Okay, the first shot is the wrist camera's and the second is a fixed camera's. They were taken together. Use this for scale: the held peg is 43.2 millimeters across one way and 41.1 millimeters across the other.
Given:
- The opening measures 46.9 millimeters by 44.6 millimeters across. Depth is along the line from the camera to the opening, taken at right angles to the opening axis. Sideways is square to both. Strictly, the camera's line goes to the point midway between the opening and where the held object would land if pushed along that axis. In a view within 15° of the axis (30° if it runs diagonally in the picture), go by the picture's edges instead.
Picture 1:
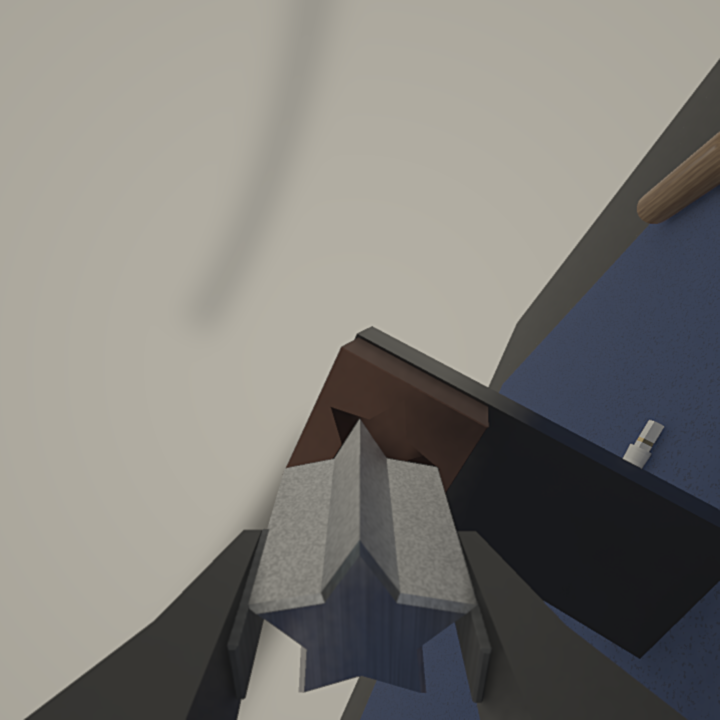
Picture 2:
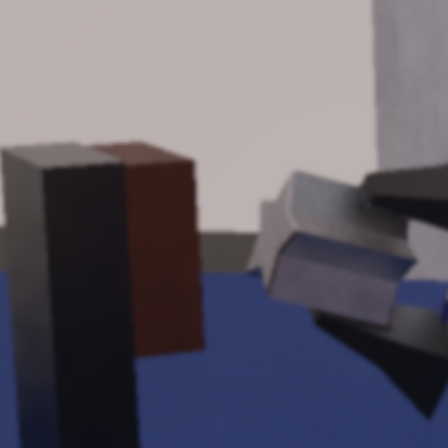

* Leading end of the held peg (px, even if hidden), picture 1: [360, 485]
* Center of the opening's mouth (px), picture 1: [375, 453]
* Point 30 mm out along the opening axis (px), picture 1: [351, 493]
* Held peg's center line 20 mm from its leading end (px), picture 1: [361, 537]
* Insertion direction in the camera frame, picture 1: [0.30, -0.21, 0.93]
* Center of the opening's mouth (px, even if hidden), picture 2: [173, 241]
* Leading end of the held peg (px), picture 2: [270, 233]
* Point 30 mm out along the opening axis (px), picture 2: [262, 233]
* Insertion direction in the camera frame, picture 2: [-0.93, 0.10, -0.36]
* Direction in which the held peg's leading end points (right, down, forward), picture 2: [-0.89, -0.22, -0.39]
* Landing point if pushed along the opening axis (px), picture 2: [166, 243]
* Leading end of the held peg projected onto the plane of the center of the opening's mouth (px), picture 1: [387, 439]
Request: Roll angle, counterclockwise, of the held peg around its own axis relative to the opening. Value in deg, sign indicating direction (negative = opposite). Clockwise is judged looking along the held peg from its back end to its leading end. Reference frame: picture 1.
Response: 25
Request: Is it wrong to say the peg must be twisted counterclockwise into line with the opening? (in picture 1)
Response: Yes
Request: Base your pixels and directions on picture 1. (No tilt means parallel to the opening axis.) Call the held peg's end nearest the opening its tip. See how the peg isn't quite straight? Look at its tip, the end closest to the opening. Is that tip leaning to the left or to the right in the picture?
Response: Left
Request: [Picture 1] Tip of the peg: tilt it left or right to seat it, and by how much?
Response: Right by 18°
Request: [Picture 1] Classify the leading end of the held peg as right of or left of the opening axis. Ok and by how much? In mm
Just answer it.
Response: 1.3 mm right
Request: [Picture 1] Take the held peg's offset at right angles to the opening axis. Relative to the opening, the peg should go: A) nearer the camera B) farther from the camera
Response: B
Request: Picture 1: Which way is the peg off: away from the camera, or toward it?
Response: toward
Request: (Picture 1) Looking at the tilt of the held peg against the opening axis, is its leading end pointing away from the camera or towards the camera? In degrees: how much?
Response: 0 degrees
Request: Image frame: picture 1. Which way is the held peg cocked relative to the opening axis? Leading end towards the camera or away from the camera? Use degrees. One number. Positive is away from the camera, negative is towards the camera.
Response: 0
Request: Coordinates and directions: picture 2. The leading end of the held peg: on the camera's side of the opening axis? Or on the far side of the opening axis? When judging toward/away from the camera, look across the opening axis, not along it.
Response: Far side
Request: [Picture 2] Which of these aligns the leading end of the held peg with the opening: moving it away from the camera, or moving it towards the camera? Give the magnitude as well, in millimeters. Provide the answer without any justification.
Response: 7.8 mm towards
